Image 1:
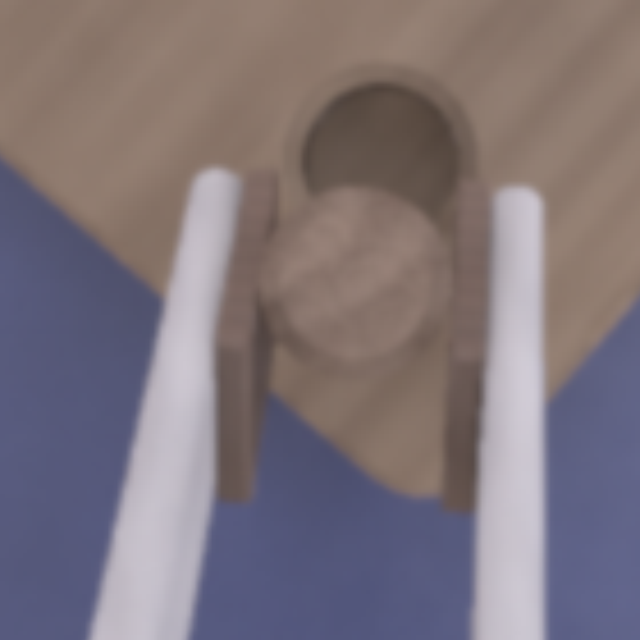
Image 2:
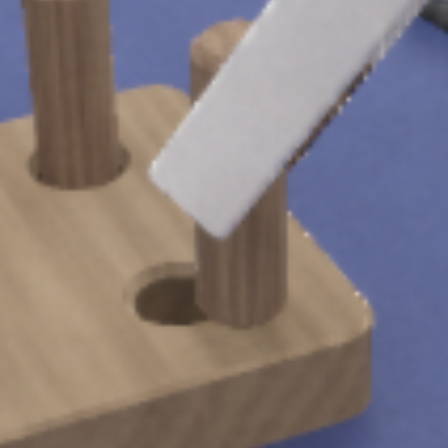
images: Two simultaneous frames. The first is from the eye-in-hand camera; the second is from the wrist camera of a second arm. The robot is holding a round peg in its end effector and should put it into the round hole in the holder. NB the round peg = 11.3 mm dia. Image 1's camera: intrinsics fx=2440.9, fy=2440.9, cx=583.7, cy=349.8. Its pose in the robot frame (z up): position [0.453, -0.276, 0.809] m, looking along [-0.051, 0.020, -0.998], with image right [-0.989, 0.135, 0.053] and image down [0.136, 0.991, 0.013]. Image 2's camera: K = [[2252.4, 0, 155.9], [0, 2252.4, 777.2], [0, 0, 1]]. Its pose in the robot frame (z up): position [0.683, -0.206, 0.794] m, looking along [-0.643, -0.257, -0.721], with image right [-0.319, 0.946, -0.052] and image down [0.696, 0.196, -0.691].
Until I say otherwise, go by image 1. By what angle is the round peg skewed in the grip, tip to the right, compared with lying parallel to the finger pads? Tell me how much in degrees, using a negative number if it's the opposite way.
0.0

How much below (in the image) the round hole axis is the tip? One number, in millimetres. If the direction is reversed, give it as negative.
8.9

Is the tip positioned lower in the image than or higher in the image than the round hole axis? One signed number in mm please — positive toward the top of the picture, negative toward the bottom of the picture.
-8.9

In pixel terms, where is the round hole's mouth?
(380, 160)

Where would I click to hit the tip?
(374, 282)

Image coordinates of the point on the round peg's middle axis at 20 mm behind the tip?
(364, 283)

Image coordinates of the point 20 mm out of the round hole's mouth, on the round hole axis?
(371, 140)

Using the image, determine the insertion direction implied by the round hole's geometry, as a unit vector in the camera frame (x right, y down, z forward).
[-0.05, -0.01, 1.00]

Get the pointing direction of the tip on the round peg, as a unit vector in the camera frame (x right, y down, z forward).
[-0.05, -0.03, 1.00]

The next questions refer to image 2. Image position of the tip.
(241, 306)

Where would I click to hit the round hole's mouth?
(179, 293)

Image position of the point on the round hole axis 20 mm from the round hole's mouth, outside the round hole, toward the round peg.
(171, 151)

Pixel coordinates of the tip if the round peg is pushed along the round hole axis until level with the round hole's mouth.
(241, 310)

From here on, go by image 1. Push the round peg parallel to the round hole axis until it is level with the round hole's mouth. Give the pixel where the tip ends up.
(374, 283)
